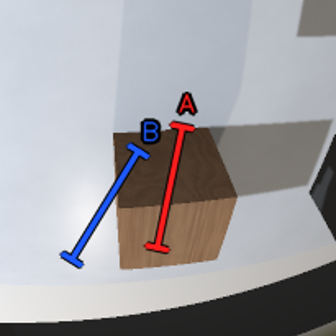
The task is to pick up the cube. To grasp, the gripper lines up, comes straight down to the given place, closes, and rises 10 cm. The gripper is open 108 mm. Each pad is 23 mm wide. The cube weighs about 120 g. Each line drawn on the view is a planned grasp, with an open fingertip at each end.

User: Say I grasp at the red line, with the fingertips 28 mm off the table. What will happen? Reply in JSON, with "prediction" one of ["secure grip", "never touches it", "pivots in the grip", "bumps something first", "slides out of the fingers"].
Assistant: {"prediction": "secure grip"}
